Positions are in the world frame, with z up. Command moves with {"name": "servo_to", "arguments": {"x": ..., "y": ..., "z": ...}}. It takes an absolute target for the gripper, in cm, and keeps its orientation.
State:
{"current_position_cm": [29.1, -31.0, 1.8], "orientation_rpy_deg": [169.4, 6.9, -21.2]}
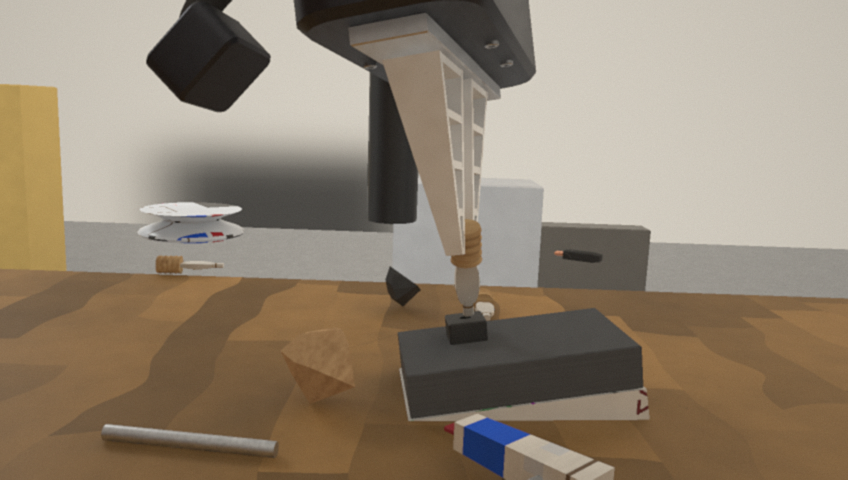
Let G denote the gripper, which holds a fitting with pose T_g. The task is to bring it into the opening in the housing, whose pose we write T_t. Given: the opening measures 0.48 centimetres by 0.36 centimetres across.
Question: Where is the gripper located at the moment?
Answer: [29.1, -31.0, 1.8]
